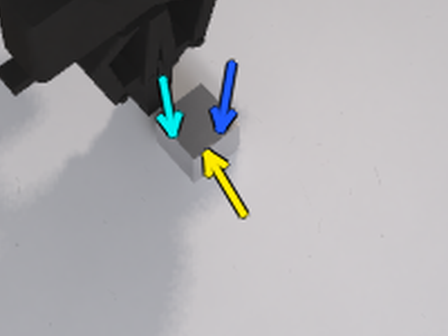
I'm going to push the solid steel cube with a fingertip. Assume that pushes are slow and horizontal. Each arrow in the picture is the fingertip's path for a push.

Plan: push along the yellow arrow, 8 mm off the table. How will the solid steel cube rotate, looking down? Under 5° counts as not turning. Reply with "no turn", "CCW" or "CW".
no turn

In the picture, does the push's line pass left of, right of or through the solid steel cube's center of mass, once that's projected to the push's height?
Through it

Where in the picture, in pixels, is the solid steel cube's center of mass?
(197, 133)

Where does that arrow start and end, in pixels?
From (243, 214) to (207, 153)
